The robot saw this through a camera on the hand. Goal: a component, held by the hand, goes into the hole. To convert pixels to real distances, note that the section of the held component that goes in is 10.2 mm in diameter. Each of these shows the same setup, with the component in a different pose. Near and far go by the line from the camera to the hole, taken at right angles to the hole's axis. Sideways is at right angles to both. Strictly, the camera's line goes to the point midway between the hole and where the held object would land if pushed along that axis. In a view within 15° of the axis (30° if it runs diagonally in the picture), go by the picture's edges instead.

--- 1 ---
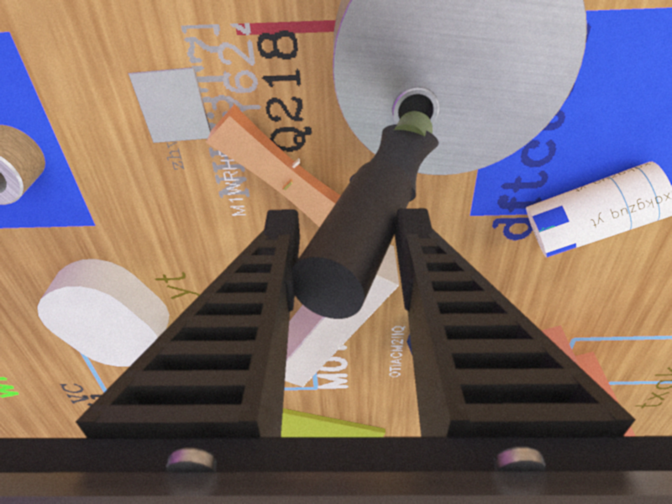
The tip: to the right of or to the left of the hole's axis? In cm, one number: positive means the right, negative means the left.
-0.14
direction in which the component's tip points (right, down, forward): [0.34, -0.58, 0.74]

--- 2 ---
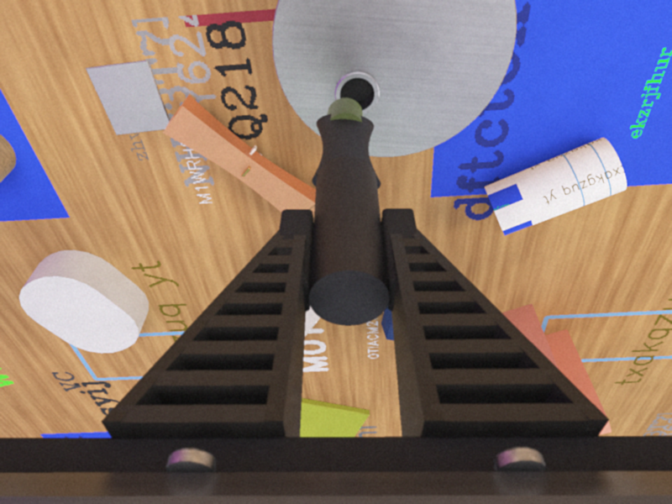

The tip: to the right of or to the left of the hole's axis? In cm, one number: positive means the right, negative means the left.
-0.39
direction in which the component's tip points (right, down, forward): [0.00, -0.66, 0.75]

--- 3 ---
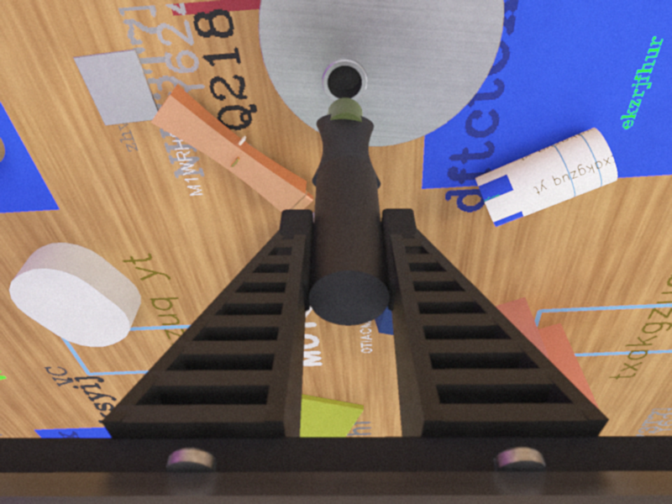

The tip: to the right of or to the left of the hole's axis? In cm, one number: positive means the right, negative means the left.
-0.01
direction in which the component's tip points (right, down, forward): [0.00, -0.66, 0.75]

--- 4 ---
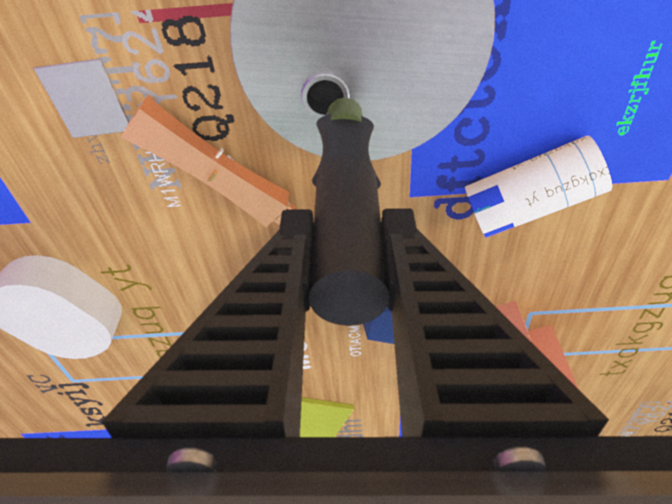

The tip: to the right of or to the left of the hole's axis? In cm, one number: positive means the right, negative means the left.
0.56
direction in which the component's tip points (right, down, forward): [0.00, -0.66, 0.75]
